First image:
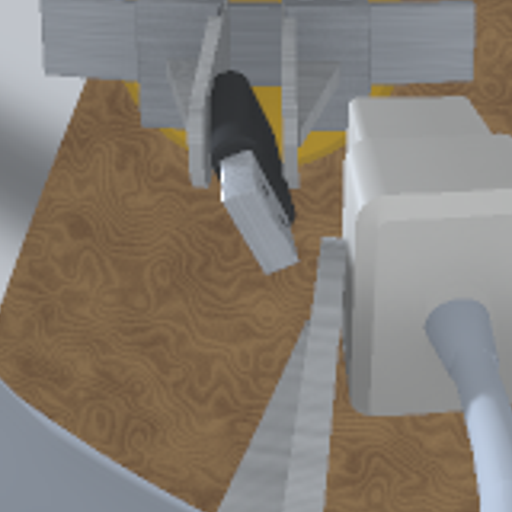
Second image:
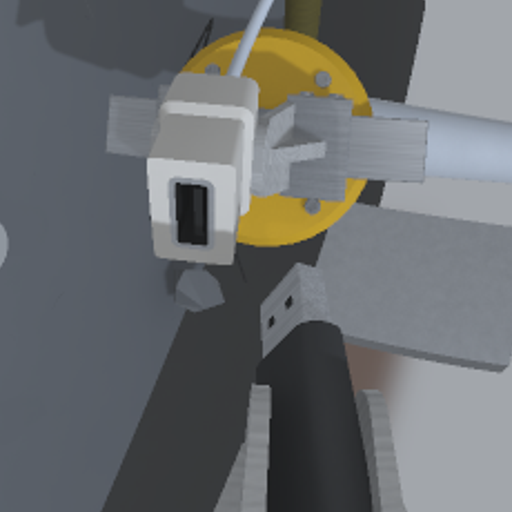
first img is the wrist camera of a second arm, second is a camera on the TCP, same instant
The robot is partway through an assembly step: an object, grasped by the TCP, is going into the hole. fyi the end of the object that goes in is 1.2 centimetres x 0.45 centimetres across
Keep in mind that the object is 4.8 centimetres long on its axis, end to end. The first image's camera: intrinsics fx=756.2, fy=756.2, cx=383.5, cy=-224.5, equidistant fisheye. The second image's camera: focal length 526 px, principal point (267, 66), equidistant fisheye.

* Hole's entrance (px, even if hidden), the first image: (405, 181)
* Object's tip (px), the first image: (261, 233)
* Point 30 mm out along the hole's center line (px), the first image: (375, 93)
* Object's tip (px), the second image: (289, 288)
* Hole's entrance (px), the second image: (191, 215)
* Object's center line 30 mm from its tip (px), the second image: (310, 464)
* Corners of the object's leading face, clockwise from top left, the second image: (296, 260), (322, 268), (283, 312), (259, 305)
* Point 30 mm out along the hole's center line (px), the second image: (149, 382)
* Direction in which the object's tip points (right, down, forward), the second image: [-0.06, -0.43, 0.90]
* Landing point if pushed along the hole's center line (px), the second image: (290, 267)
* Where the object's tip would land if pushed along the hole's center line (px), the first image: (260, 252)
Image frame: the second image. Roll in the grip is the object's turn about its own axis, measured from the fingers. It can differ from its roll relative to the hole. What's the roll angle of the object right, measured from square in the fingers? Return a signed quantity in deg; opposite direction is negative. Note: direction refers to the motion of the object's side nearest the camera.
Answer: 23.5
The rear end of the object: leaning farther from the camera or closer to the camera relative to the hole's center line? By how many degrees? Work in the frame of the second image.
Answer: Farther, 0.4°
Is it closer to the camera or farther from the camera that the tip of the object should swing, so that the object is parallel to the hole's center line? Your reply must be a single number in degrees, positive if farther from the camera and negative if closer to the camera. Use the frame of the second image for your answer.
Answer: 0.4
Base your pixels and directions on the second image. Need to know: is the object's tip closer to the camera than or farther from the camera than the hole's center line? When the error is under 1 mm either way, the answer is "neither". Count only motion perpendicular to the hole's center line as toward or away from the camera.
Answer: Farther
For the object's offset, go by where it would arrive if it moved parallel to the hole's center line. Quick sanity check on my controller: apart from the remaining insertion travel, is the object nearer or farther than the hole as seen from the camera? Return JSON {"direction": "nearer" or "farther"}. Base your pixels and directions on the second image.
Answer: {"direction": "farther"}
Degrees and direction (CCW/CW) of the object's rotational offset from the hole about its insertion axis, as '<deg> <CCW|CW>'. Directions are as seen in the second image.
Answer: 24.9 CW
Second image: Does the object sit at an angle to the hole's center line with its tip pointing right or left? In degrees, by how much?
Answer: Left, 6.4°
